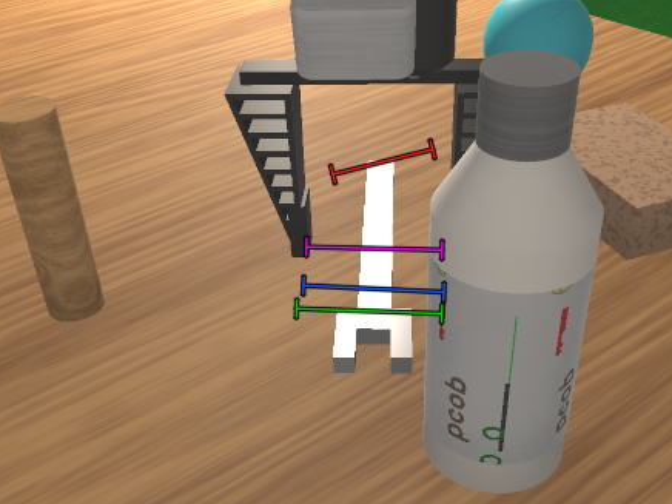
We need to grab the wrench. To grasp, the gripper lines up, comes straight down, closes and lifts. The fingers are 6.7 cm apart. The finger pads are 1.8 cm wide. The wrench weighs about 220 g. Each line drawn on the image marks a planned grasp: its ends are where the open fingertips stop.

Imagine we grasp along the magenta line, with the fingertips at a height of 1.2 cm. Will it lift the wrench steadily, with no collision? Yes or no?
No
